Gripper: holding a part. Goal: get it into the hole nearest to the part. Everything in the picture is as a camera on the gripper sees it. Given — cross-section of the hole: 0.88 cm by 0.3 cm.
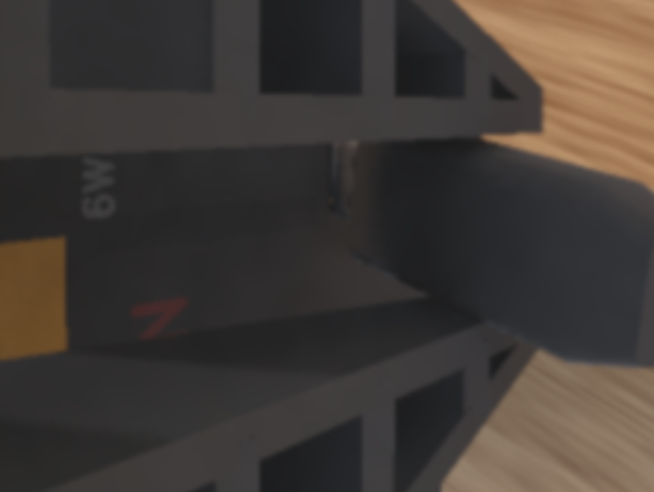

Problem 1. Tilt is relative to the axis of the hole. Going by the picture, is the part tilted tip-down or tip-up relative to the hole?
tip-up
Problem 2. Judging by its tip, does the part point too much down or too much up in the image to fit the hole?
up
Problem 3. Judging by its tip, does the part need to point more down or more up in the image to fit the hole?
down
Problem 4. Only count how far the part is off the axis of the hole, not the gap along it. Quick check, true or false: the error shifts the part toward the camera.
True
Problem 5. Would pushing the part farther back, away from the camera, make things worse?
No
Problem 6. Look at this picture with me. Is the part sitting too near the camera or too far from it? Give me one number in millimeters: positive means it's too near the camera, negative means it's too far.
+1.3 mm
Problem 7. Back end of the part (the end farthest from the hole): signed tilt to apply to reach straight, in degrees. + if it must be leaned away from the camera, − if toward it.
6°
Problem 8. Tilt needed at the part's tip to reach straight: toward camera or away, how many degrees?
Toward, 6°
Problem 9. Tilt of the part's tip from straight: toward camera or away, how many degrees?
Away, 6°
